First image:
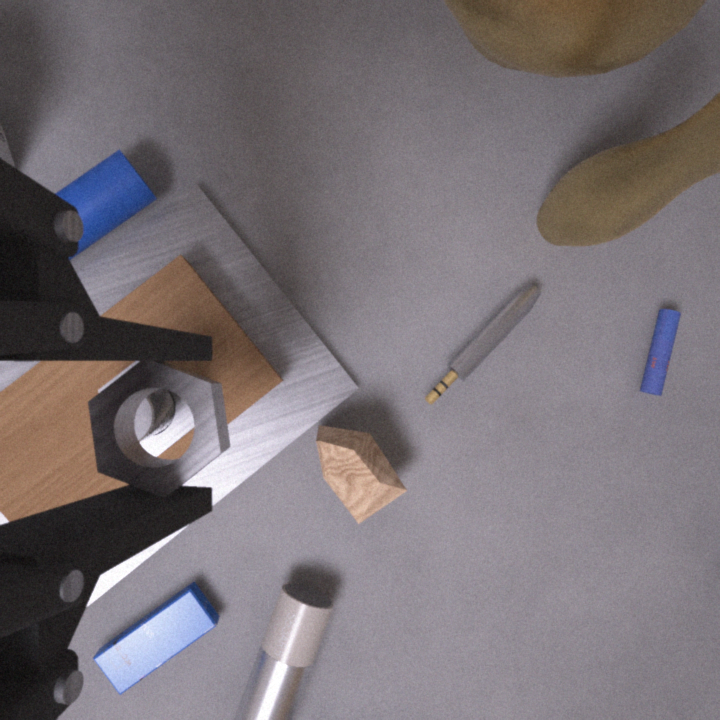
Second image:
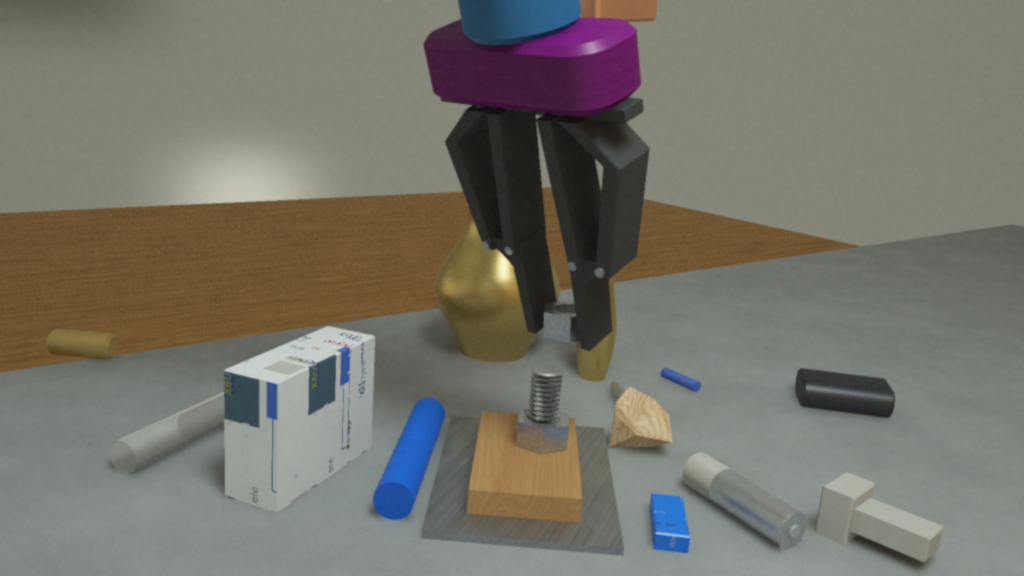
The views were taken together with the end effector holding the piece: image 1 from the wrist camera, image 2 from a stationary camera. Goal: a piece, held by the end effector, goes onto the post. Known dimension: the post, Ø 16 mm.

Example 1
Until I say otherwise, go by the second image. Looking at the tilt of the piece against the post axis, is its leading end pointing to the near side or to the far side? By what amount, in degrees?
1° to the far side
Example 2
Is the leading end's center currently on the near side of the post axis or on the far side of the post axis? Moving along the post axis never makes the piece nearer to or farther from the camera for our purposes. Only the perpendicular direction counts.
far side
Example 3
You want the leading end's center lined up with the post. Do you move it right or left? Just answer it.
left
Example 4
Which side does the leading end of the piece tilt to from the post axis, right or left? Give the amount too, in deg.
3° right
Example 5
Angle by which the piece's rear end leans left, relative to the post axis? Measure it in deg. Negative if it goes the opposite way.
3
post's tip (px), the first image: (122, 416)
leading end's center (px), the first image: (170, 423)
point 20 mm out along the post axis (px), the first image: (98, 424)
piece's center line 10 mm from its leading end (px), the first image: (159, 426)
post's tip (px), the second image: (547, 369)
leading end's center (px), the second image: (568, 334)
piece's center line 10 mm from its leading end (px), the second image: (569, 315)
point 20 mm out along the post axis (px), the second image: (550, 331)
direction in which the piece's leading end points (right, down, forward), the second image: [-0.01, 0.96, 0.27]
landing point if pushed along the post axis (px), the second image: (566, 363)
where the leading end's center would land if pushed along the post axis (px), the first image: (182, 417)
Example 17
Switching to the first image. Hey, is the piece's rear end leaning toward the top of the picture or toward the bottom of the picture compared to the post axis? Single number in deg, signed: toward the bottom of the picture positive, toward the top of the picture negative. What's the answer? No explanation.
-2
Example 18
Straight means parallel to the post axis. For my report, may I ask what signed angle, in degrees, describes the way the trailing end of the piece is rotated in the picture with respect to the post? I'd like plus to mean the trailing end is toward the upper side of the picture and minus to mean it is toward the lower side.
+2°
